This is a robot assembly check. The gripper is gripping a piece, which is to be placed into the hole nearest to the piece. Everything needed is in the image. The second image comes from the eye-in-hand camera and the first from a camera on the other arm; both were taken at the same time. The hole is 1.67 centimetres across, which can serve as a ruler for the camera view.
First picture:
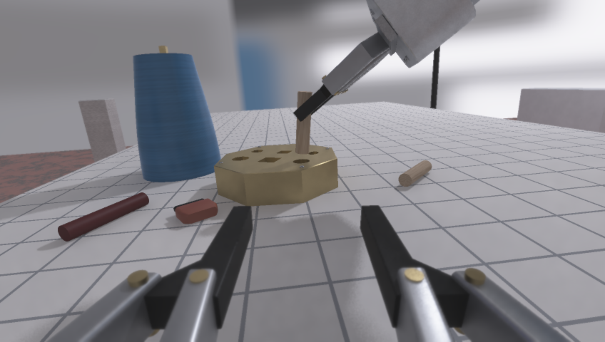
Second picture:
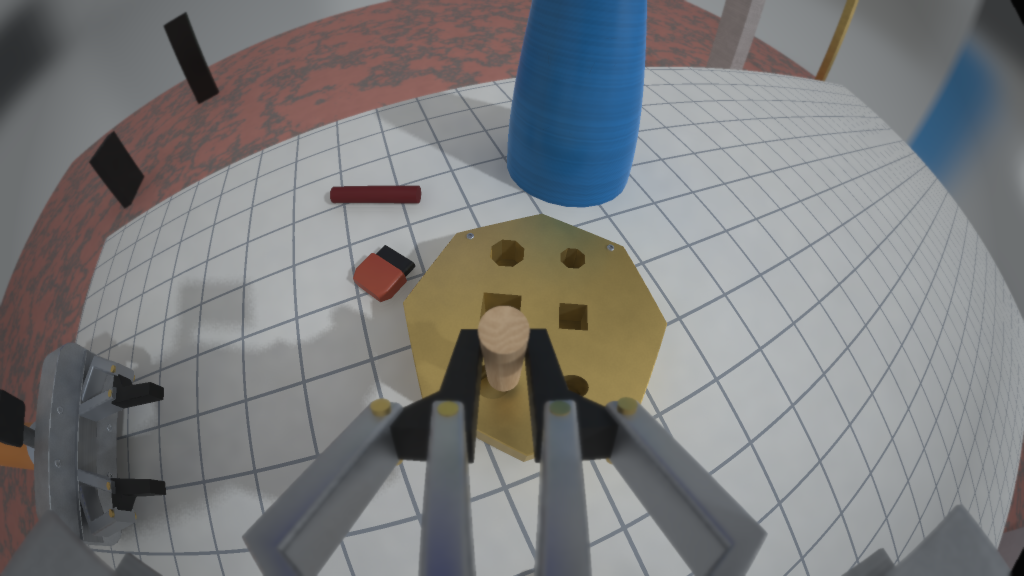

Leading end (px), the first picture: [302, 152]
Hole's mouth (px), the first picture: [301, 161]
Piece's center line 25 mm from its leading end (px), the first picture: [303, 127]
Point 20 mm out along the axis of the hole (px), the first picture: [299, 141]
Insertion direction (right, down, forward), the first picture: [0.06, 0.96, 0.28]
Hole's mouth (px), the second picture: [492, 380]
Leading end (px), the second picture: [503, 375]
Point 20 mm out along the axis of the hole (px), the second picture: [491, 365]
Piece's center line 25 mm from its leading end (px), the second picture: [503, 360]
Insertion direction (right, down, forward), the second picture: [0.00, 0.54, 0.84]
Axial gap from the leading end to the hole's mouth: 7.6 mm
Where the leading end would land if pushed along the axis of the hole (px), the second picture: [503, 380]
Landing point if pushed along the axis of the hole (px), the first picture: [302, 159]

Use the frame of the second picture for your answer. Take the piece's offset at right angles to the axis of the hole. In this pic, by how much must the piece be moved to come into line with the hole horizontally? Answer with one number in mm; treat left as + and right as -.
+4.7 mm

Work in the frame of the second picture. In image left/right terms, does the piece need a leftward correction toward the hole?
Yes

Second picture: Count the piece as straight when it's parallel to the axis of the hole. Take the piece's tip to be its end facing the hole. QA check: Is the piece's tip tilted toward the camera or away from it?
The tip is tilted 6° away from the camera.

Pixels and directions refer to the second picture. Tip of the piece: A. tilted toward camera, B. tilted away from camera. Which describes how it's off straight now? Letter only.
B

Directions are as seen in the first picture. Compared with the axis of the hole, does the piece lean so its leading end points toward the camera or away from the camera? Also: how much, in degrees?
Away, 2°

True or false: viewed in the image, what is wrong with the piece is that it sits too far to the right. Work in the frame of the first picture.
True

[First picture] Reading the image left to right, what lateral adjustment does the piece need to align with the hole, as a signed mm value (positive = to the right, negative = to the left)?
-1.5 mm
